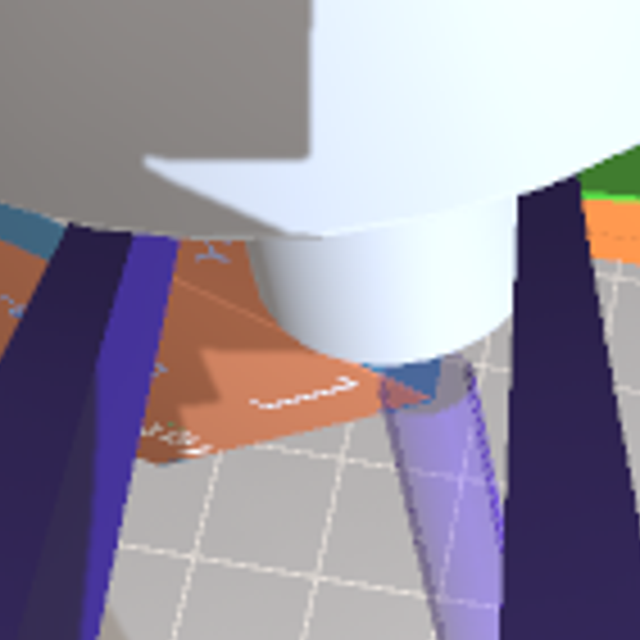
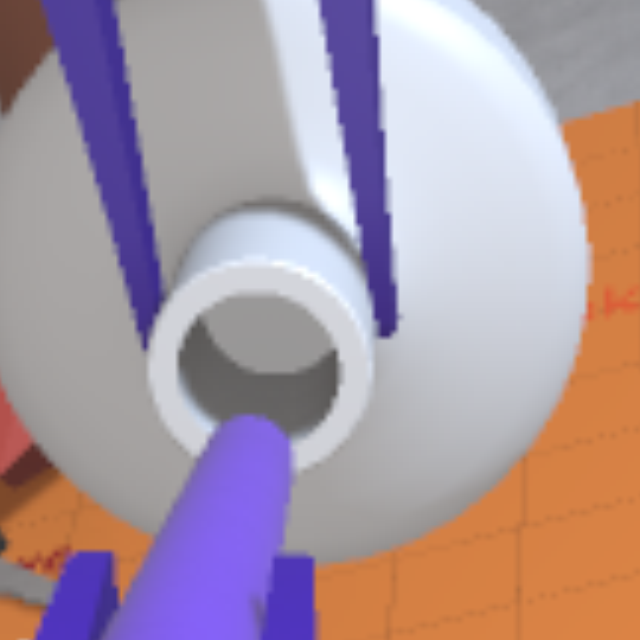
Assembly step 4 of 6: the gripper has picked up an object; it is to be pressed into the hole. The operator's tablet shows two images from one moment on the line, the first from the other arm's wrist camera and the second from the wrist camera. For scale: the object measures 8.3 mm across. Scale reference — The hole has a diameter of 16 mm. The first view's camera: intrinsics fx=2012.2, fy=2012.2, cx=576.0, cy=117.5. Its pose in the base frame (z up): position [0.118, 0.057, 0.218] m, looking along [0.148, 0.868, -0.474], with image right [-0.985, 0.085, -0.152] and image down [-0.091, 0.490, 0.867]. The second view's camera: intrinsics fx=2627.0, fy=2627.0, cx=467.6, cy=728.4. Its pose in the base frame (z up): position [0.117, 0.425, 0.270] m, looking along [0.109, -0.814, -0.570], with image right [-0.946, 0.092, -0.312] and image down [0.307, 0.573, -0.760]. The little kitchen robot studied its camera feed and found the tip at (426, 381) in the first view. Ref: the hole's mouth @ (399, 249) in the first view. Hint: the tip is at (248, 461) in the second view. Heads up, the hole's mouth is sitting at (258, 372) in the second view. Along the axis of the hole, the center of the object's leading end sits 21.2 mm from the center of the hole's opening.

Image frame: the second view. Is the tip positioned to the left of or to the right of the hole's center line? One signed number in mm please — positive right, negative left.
0.9
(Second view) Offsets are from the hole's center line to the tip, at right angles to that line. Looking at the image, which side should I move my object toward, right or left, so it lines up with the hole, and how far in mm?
Left, 0.9 mm
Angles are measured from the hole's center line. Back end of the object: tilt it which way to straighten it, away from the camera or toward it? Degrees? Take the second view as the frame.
Away from the camera, 11°
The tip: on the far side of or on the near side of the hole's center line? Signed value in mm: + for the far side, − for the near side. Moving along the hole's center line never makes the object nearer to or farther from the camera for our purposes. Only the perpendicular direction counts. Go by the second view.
2.7
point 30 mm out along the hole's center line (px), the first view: (437, 467)
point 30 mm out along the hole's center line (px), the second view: (238, 458)
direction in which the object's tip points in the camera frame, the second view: [-0.05, -0.19, 0.98]
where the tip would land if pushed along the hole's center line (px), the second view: (262, 400)
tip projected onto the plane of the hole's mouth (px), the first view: (398, 221)
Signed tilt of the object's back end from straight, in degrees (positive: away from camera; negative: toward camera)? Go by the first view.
-11°
